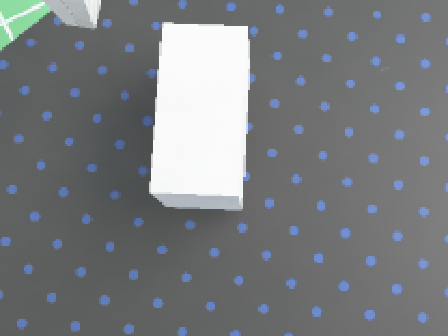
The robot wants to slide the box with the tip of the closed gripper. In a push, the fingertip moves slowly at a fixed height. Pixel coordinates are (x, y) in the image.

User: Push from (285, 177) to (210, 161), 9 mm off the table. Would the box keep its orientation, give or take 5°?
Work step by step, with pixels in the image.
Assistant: In the image, it goes mostly left.
The center of mass is at (204, 121). Projected to the push's height, it's at (207, 129).
The push's line passes below the center of mass.
Pushing left, below the center of mass, turns it clockwise.
Answer: No.
